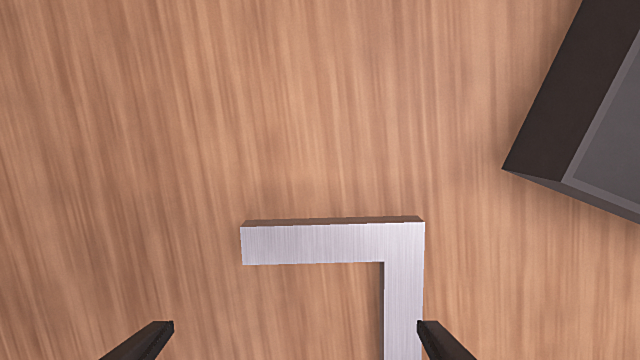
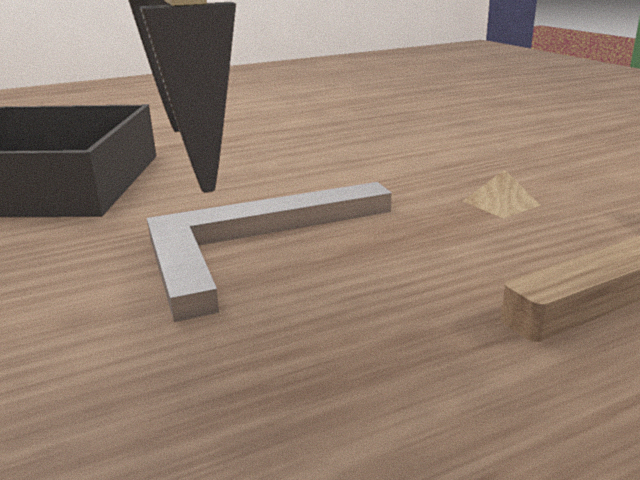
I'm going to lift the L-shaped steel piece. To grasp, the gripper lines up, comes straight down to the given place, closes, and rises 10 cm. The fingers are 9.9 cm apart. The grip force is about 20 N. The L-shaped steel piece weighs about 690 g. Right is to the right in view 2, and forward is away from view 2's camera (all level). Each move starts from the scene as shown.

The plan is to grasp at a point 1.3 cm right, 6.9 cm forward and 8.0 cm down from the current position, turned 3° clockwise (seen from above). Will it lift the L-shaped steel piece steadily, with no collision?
No.

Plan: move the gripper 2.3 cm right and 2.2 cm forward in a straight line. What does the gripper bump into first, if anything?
Nothing

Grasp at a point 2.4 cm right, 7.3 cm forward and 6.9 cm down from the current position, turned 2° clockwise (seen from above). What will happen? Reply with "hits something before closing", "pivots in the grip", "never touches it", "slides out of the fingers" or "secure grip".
secure grip

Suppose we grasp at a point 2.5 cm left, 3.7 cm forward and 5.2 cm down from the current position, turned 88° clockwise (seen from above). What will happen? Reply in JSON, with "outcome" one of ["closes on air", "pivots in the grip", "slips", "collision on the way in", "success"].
{"outcome": "closes on air"}

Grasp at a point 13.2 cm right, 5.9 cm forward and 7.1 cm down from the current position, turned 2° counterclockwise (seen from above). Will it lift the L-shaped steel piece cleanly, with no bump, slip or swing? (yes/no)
no

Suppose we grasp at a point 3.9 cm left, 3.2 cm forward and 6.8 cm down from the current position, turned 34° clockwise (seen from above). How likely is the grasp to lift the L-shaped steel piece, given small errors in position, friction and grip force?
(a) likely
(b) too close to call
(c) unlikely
c

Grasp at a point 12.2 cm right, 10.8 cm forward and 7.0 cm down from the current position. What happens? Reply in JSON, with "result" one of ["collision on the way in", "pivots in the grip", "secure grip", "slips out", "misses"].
{"result": "misses"}

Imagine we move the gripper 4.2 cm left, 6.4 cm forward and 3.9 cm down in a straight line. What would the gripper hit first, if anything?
Nothing

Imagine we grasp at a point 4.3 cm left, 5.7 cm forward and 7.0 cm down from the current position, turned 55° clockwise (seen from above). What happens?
It slips out as the fingers close.

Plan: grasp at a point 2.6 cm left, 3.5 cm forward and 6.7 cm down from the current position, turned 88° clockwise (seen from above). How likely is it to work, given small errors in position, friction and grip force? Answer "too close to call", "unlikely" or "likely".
too close to call

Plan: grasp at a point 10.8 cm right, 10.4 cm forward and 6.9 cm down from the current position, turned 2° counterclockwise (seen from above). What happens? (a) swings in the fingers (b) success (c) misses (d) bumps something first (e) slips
a

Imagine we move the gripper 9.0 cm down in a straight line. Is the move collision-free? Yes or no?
No
